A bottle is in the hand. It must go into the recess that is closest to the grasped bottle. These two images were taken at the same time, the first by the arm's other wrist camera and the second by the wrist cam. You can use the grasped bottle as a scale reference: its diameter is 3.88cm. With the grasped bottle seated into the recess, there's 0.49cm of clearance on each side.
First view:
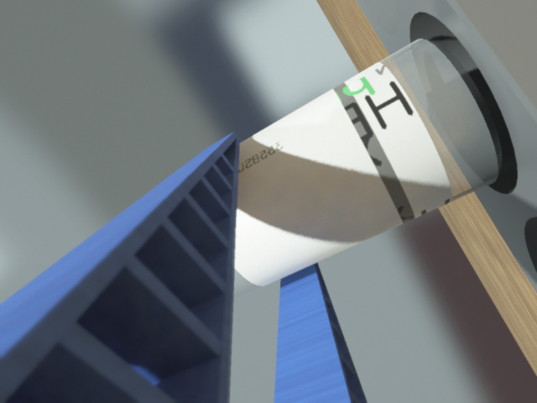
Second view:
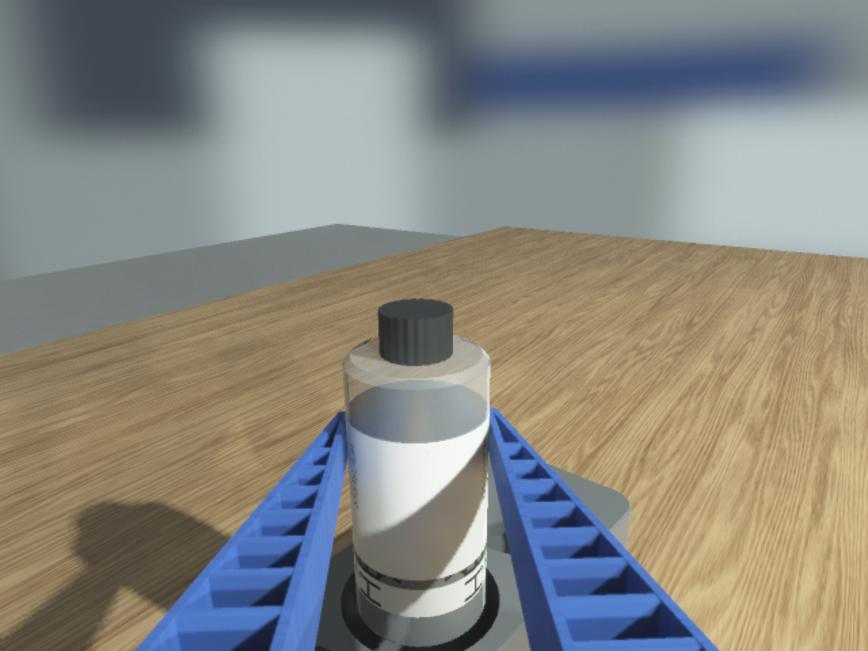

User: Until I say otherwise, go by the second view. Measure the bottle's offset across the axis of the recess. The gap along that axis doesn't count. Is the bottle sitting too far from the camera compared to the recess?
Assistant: No
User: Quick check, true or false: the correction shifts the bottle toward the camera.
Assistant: False
